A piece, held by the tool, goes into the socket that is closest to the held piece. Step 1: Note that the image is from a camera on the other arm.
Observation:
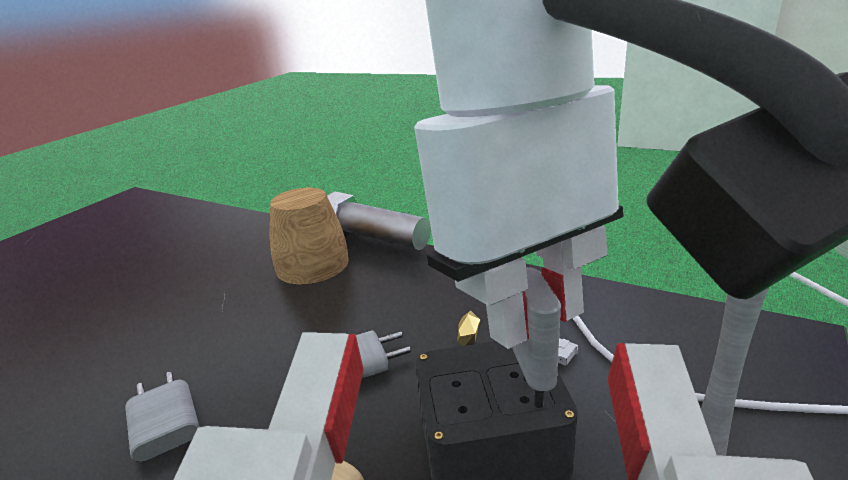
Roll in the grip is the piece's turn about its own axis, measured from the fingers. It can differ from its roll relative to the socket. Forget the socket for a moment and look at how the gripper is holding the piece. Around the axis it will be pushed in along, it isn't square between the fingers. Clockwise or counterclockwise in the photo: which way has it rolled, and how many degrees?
clockwise, 22 degrees

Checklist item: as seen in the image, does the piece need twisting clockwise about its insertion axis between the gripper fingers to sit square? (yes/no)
No

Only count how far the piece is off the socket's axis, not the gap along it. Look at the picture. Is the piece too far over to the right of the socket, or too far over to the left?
right

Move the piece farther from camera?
Yes

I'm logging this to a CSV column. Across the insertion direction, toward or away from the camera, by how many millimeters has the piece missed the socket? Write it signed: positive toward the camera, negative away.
4

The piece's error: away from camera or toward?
Toward the camera.
